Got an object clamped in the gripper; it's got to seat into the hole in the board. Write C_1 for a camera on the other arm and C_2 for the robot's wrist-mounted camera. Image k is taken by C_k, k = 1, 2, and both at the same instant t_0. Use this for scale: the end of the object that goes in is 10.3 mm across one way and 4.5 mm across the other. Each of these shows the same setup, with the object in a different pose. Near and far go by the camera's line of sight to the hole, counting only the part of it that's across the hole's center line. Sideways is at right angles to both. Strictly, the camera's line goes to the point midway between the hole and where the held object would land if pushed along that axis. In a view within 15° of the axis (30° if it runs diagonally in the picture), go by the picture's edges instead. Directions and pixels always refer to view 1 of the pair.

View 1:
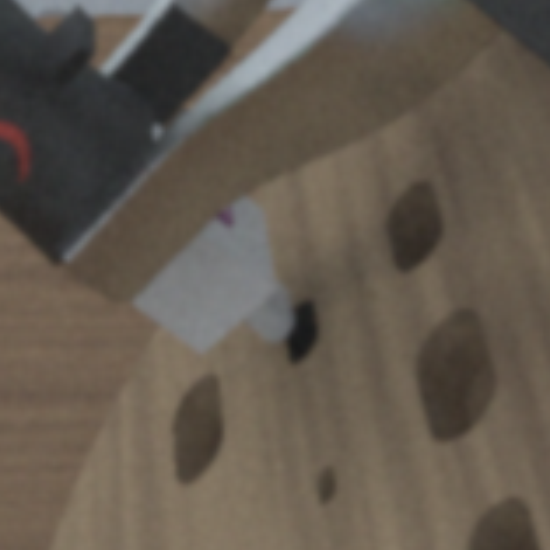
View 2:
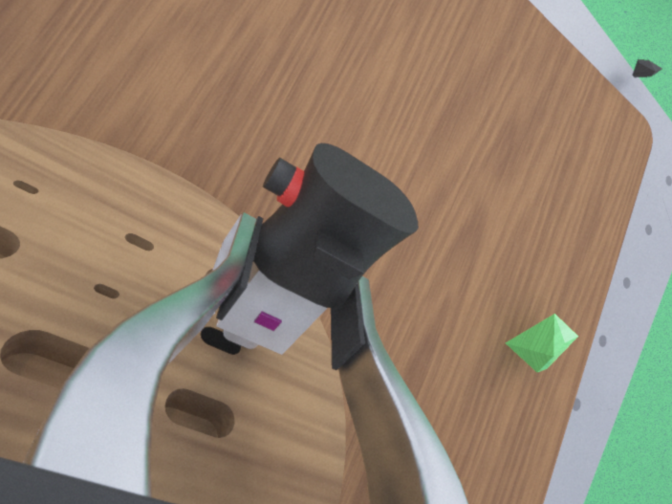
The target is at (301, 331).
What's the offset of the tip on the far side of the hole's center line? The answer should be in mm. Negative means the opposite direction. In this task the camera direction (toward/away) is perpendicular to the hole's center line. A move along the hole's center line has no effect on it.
+4.9
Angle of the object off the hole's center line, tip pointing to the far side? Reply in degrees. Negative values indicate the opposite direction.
+3
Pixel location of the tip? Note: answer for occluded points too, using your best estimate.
(279, 315)
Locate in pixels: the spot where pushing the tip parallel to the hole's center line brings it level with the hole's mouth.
(287, 321)

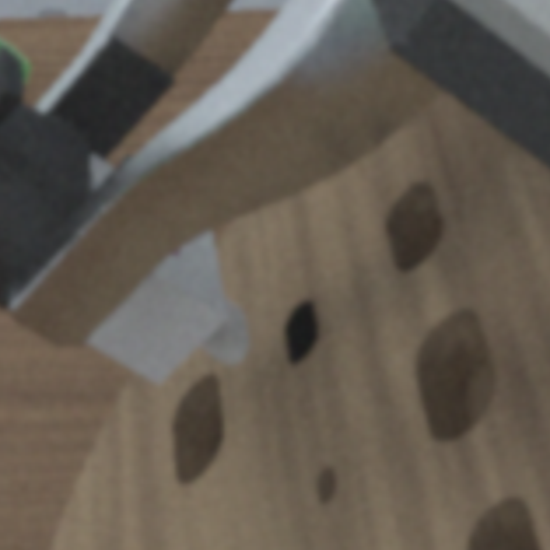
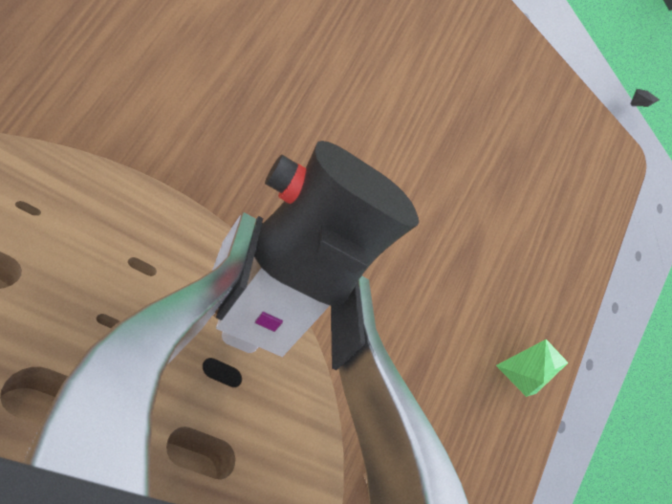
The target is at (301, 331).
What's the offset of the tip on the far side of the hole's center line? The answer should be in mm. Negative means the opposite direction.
+2.5
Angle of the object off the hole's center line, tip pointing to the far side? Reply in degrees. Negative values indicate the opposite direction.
+3
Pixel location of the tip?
(235, 337)
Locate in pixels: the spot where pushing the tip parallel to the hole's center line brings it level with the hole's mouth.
(270, 360)

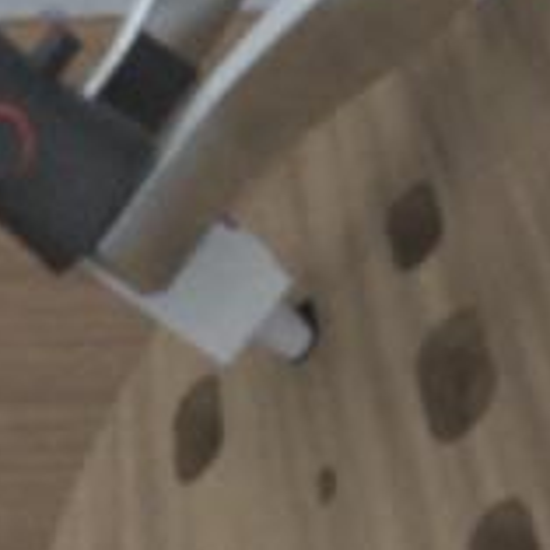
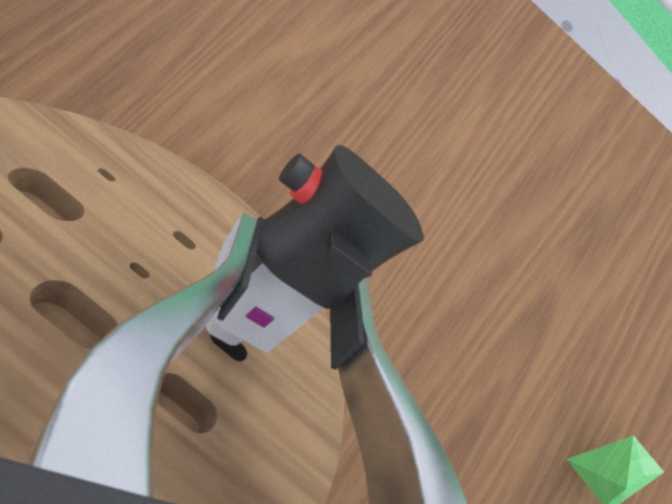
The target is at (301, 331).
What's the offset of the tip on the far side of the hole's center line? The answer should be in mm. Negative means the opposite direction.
-3.1
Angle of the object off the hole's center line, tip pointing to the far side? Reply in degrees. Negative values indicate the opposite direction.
-5
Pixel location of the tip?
(294, 338)
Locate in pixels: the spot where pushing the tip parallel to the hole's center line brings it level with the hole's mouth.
(304, 345)

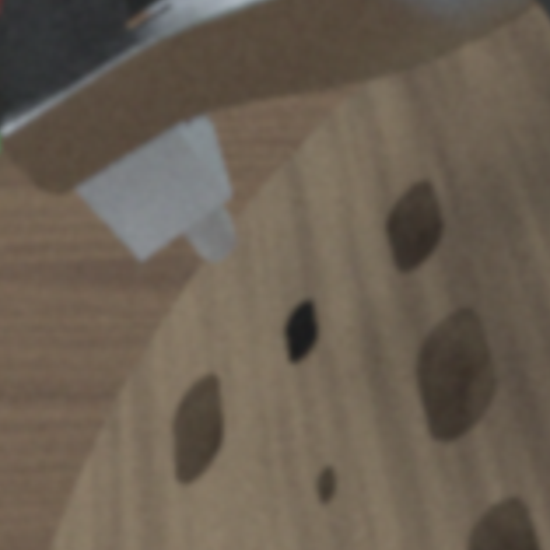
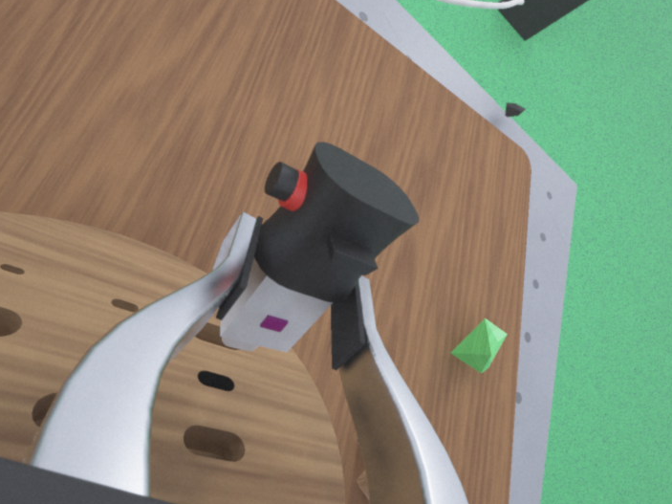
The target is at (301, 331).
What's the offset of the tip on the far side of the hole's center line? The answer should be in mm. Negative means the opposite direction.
-5.1
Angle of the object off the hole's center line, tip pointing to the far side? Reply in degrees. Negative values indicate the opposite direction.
+6
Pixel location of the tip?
(219, 237)
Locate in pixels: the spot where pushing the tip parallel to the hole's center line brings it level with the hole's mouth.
(333, 317)

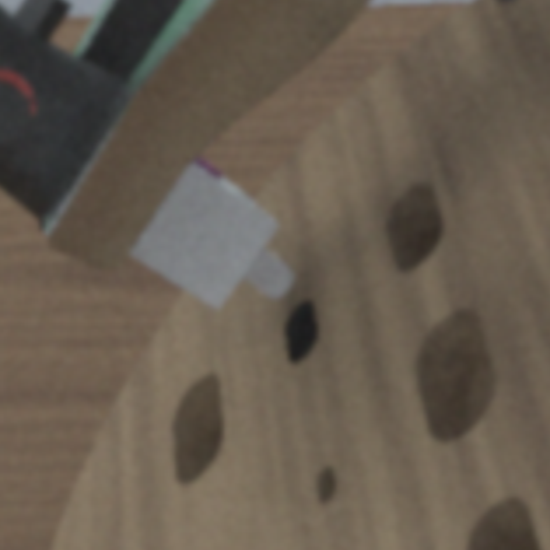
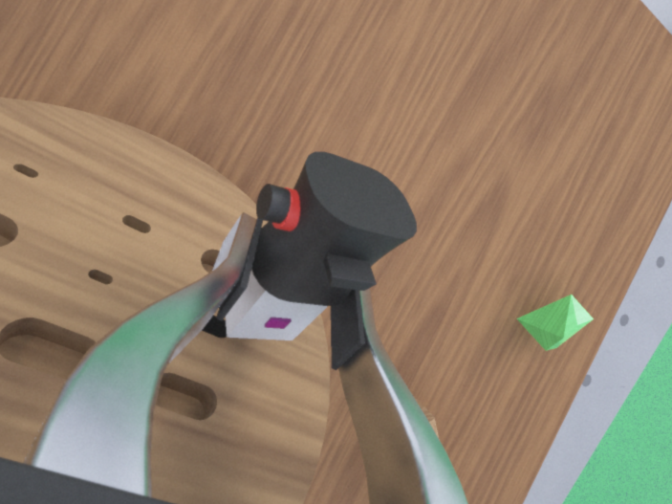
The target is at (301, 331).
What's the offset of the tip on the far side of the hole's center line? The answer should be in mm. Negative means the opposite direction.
+8.0
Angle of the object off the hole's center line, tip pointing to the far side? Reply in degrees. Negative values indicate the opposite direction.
+2
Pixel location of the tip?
(275, 277)
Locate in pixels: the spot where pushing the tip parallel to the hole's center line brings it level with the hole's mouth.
(295, 291)

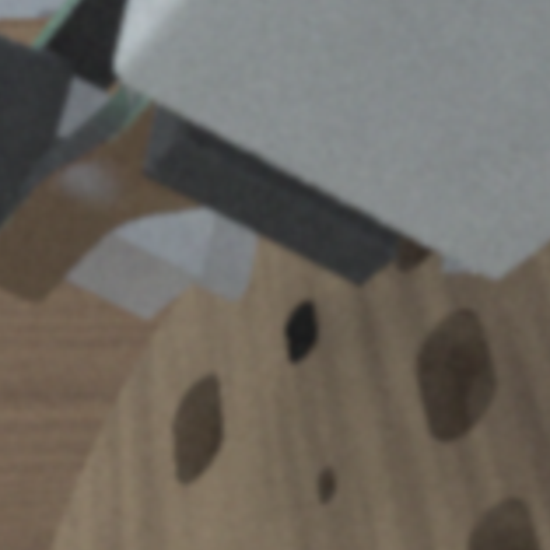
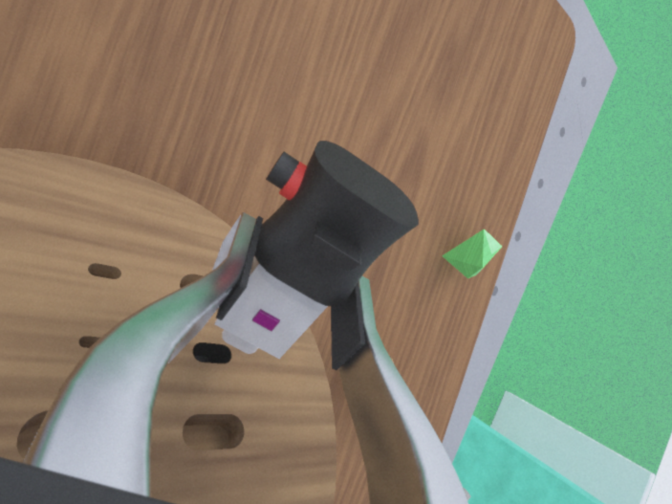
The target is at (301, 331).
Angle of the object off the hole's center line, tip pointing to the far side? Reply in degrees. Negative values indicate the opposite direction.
-3
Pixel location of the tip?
(244, 267)
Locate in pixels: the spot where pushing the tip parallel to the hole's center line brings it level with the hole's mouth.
(309, 313)
